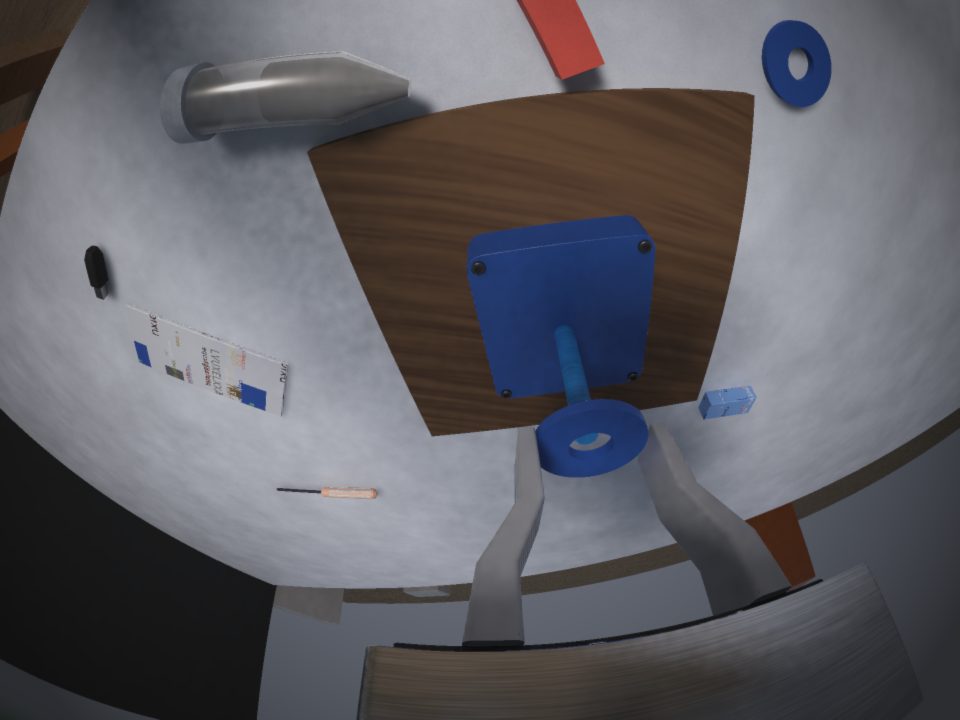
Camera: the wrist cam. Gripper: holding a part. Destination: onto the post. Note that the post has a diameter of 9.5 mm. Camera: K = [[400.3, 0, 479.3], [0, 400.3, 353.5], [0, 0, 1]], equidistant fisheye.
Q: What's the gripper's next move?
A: Tilt the part's tail end 3 degrees away from the camera, pivoting on its leading end. Move the part 3 mm away from the camera. Then guide it straight on.

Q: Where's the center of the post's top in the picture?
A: (586, 439)

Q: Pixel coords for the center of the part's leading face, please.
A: (589, 437)

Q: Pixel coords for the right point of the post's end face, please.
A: (596, 437)

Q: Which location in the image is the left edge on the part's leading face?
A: (533, 448)

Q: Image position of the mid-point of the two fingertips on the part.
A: (590, 445)

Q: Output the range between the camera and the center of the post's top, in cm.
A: 15.4 cm

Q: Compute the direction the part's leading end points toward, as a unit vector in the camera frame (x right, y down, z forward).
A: [0.02, -0.67, 0.75]

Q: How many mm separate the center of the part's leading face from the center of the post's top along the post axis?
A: 1 mm

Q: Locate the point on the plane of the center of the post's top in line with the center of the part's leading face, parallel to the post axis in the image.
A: (589, 434)
